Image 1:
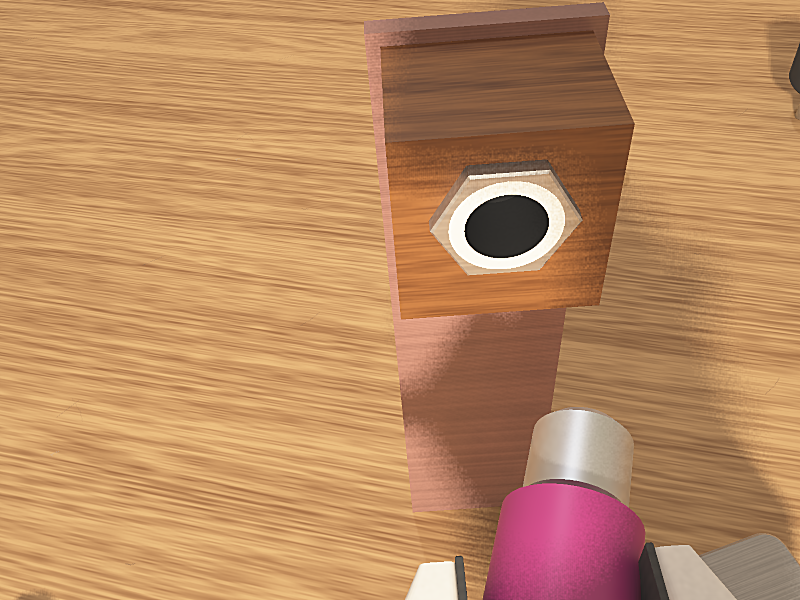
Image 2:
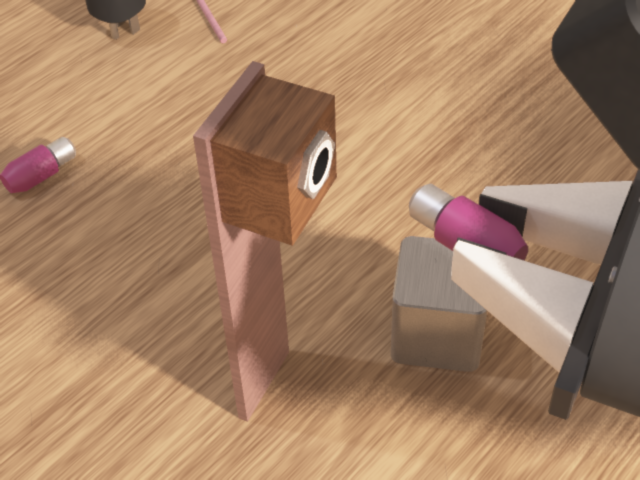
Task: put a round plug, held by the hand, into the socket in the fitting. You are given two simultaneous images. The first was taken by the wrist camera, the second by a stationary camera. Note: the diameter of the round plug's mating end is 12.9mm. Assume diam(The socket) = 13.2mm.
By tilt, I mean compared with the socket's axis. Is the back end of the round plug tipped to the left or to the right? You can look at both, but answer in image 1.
left
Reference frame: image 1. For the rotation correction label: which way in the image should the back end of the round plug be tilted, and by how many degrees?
Right, 18°
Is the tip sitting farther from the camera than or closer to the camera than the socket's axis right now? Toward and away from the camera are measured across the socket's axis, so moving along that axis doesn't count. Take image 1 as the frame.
farther
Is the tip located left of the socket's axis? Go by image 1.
no
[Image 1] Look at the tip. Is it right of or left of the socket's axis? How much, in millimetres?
4.4 mm right
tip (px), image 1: (584, 427)
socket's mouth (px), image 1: (506, 227)
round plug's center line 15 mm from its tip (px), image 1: (570, 529)
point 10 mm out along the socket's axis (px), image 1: (516, 273)
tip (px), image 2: (417, 198)
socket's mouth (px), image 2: (320, 166)
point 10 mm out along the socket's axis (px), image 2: (348, 174)
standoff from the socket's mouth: 32.3 mm
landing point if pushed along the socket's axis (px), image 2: (329, 170)
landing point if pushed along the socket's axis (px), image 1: (542, 259)
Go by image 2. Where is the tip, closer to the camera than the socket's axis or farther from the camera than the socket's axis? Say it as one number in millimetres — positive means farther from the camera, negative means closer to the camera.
9.7
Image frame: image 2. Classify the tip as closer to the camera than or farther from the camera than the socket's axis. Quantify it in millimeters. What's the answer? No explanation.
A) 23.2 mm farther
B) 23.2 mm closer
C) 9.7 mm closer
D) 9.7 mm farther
D
